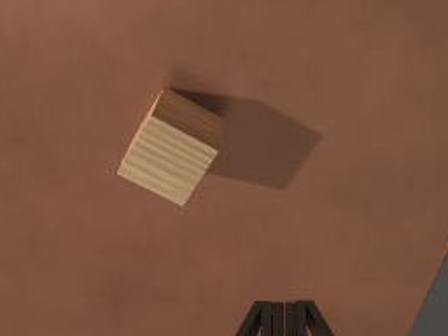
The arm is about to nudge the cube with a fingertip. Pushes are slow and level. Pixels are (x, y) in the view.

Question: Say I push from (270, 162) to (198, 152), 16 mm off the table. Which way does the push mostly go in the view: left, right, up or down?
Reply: left

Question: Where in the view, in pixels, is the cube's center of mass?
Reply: (173, 145)

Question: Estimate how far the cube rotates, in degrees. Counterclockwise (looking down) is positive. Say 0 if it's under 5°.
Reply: 0
